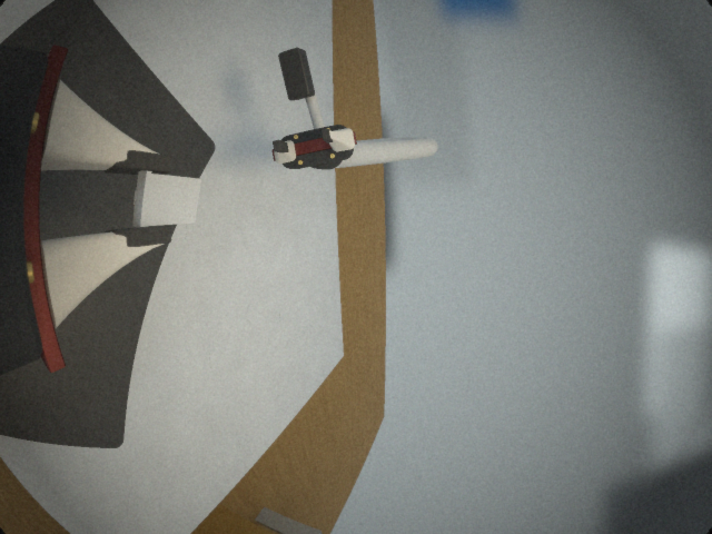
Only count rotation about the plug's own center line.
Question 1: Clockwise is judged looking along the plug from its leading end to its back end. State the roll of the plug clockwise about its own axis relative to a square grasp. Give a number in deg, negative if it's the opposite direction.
-14.3
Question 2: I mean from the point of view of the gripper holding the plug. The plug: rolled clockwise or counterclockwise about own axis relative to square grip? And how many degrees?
14.3° clockwise
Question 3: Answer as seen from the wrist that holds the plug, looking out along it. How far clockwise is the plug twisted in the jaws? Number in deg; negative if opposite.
14.3
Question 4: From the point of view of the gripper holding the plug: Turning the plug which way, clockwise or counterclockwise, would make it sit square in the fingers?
Counterclockwise
